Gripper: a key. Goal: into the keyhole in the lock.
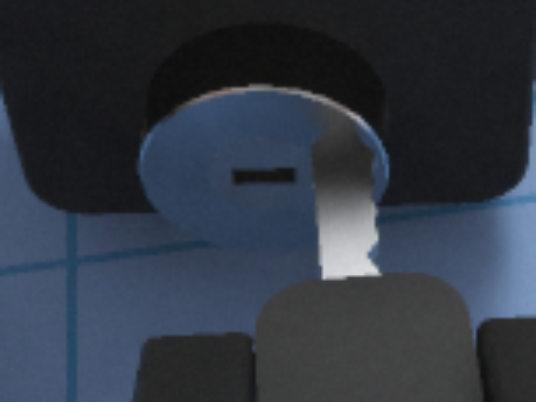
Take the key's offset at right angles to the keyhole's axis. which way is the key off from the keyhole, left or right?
right

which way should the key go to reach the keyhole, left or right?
left

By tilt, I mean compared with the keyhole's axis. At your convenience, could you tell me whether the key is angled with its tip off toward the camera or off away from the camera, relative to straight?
Toward

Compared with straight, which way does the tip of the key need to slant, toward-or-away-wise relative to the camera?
Away from the camera

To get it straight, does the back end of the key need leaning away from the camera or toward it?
Toward the camera

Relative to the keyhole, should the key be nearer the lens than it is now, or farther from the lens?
Farther

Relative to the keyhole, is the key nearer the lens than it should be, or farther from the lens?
Nearer

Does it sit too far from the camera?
No.

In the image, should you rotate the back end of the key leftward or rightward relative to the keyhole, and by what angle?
Leftward, 5°

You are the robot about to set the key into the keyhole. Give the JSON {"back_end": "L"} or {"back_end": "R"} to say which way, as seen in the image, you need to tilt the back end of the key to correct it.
{"back_end": "L"}

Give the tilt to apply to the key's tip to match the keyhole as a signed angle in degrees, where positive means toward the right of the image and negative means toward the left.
+5°
